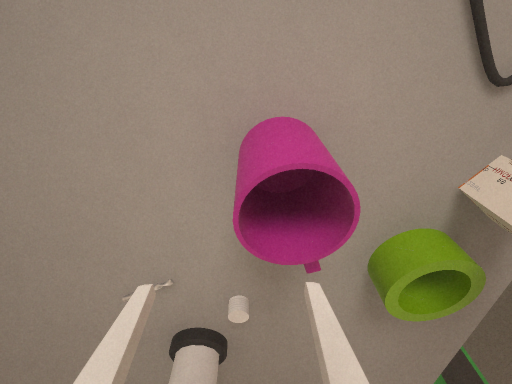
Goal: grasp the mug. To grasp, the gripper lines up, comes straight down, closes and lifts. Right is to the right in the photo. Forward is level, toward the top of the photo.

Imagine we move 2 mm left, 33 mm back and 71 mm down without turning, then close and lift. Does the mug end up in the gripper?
No
